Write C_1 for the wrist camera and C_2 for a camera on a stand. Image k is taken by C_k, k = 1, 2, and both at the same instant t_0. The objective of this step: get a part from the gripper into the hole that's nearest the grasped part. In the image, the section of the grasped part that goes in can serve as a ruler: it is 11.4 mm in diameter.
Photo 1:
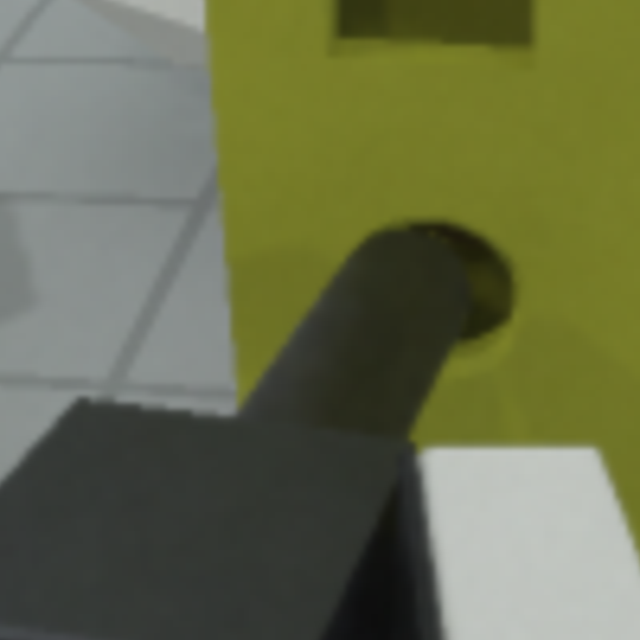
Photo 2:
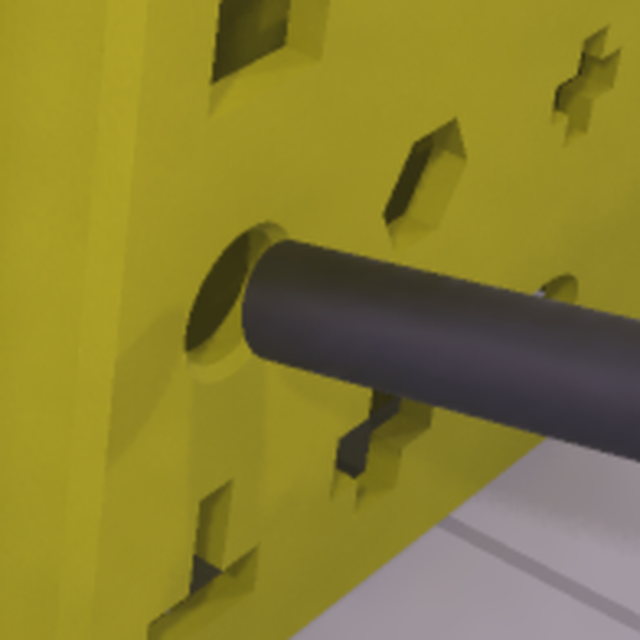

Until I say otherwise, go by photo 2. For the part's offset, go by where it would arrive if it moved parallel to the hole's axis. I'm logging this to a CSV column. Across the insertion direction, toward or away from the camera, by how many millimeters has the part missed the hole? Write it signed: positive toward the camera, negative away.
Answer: 3.6
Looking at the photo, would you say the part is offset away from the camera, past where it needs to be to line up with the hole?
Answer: No
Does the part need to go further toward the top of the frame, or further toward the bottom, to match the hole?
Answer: Further toward the bottom
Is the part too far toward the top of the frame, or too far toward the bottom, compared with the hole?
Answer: Too far toward the top
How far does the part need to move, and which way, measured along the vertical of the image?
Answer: 2.0 mm toward the bottom
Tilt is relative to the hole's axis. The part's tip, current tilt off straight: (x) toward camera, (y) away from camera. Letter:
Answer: y
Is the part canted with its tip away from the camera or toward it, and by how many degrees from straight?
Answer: Tip away from the camera, 8°
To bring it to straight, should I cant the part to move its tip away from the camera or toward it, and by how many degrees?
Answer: Tip toward the camera, 8°
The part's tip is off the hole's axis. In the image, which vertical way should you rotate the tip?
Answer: Up
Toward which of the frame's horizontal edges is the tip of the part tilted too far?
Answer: Toward the bottom edge
